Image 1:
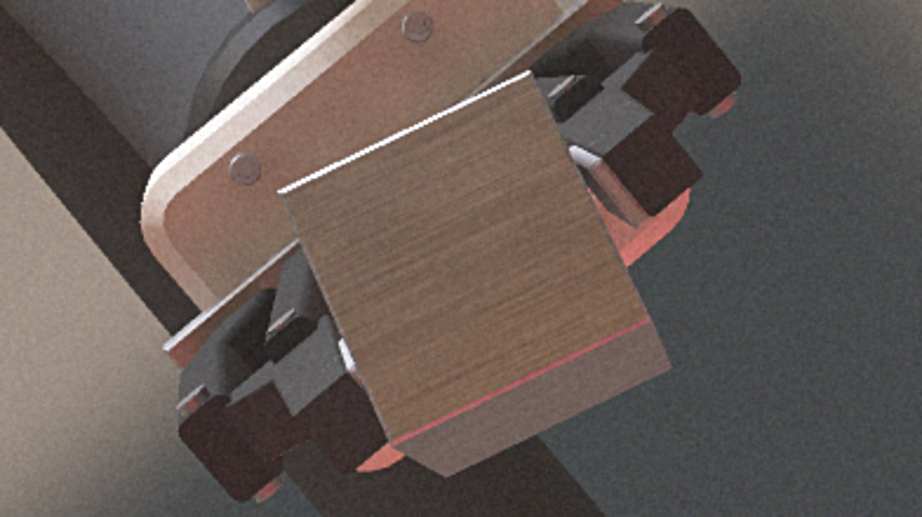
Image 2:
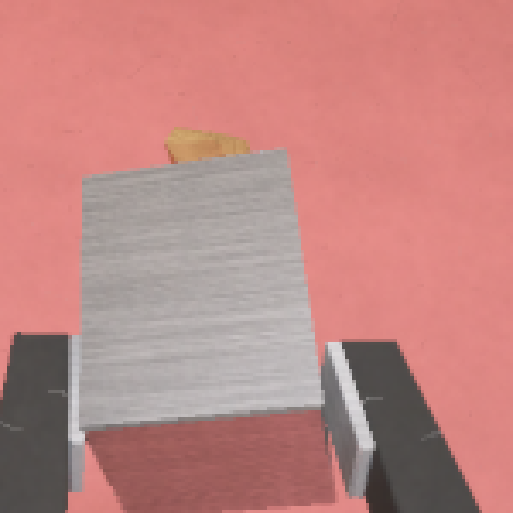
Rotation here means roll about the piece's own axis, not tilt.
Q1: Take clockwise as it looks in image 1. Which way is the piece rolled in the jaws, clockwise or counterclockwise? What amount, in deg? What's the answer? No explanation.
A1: clockwise, 15°
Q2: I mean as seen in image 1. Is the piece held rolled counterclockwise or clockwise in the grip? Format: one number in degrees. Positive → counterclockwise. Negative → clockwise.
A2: -15
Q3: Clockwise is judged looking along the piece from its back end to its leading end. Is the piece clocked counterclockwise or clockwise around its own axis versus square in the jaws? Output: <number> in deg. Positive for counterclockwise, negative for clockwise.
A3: 15
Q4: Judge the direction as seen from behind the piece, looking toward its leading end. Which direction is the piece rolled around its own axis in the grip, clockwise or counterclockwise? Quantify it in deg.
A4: counterclockwise, 15°
